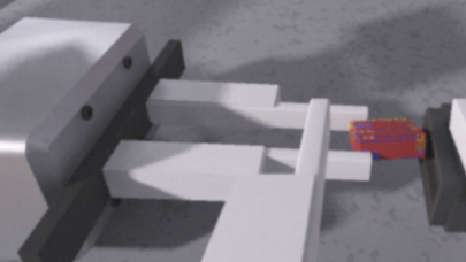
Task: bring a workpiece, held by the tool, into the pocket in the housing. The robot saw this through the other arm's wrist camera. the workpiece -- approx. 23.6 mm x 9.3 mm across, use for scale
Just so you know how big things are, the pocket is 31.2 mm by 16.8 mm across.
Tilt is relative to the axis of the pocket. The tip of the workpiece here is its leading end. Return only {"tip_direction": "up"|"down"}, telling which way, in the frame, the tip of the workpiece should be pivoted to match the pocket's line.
{"tip_direction": "down"}

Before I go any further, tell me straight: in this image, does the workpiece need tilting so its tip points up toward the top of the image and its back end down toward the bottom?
No

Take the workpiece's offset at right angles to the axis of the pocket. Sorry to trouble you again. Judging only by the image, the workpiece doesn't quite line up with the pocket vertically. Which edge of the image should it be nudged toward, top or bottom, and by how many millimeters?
Bottom, 10.4 mm

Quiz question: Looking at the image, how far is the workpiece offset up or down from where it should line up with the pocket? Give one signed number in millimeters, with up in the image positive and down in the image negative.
+10.4 mm

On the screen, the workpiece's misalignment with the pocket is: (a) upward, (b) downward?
(a) upward

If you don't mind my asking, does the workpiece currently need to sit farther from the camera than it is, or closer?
closer

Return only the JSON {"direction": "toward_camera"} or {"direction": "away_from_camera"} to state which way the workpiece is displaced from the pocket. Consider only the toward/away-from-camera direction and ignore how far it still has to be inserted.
{"direction": "away_from_camera"}

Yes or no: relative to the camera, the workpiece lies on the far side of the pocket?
Yes

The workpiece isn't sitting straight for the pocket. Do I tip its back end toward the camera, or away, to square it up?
Away

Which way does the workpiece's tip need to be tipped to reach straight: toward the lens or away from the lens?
Toward the lens, by 5°.
